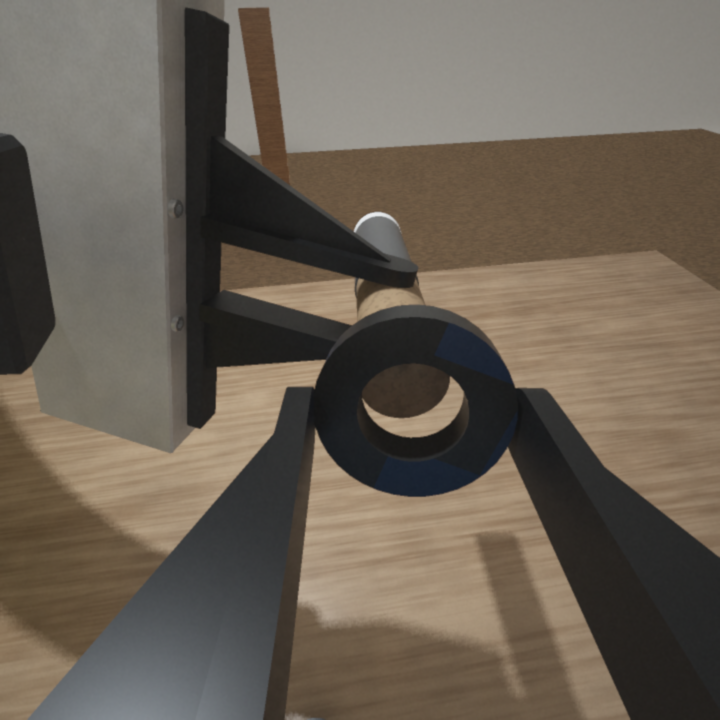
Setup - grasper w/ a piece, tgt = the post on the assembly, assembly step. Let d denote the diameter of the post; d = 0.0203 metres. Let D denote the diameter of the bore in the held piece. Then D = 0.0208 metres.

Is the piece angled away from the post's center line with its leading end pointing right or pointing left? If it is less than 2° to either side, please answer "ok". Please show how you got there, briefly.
Leading end at (412, 393)
10 mm back along its center line: (412, 418)
If it were straight, that would be at (418, 425)
The difference has a component of 4.7 px left
At about 5.43 px/mm, that's 4.7 / 5.43 = 0.9 mm
Its back end leans asin(0.9 / 10) = 5° that way, so its leading end points right
Answer: right
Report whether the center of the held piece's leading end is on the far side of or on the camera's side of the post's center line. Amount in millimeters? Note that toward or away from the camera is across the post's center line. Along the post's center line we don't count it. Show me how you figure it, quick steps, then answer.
Leading end at (412, 393), post at (404, 382)
Gap along the axis ≈ 6.3 mm
Pushed straight on, it lands at (408, 376)
Its miss has a component of 4.9 px towards the camera
Scale that way ≈ 3.74 px/mm
Offset = 4.9 / 3.74 = 1.3 mm
Answer: camera's side, 1.3 mm
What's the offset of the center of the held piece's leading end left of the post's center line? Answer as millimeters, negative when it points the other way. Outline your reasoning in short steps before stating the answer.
Leading end at (412, 393), post at (404, 382)
Gap along the axis ≈ 6.3 mm
Pushed straight on, it lands at (408, 376)
Its miss has a component of 5.4 px right
Scale that way ≈ 4.57 px/mm
Offset = 5.4 / 4.57 = 1.2 mm
Answer: -1.2
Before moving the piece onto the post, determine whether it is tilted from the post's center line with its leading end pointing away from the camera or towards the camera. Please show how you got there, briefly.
If it were straight, the piece would be seen about 37° from end-on
It's seen about 26° from end-on
Its back end leans 37 - 26 = 11° towards the camera, so its leading end points away from the camera
Answer: away
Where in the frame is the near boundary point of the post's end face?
(396, 343)
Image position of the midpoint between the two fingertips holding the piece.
(411, 402)
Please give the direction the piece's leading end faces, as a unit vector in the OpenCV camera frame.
[0.11, -0.37, 0.92]
